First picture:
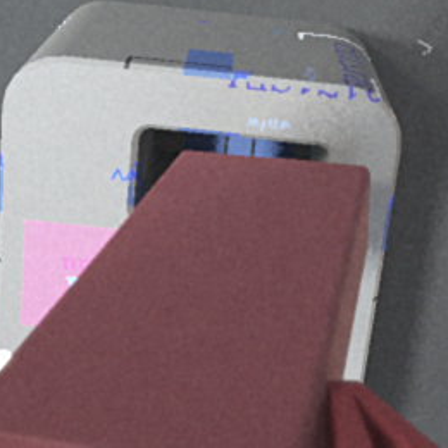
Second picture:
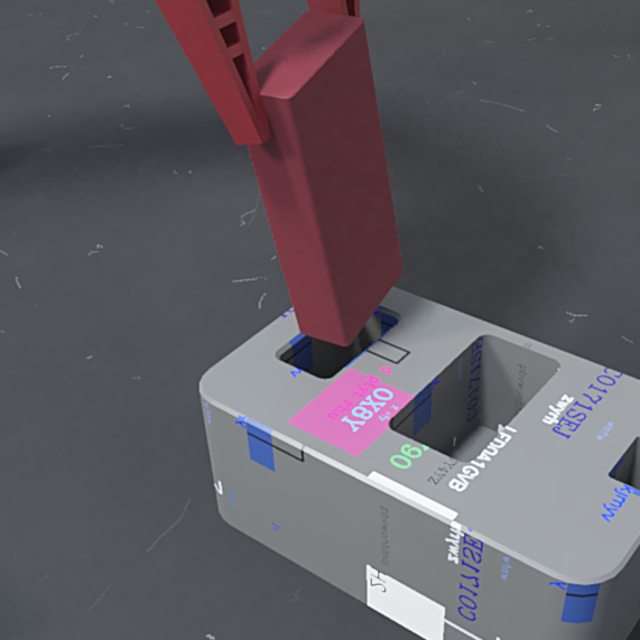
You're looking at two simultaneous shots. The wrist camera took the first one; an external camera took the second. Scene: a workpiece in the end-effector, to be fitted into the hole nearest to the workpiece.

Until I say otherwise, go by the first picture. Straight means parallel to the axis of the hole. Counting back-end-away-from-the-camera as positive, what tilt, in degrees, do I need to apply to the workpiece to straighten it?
2 degrees

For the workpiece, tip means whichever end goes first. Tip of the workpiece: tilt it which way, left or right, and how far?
12° to the left

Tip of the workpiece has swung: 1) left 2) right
2

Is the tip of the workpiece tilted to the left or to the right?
The tip is tilted to the right.

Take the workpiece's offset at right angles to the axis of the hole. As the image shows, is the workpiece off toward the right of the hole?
Yes

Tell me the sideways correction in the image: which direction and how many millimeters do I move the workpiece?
Left, 8.7 mm

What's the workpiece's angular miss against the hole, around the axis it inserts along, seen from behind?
6 degrees counterclockwise

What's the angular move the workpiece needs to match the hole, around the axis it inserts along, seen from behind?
6 degrees clockwise

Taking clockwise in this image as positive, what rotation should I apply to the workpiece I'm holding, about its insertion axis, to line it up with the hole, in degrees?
+6°
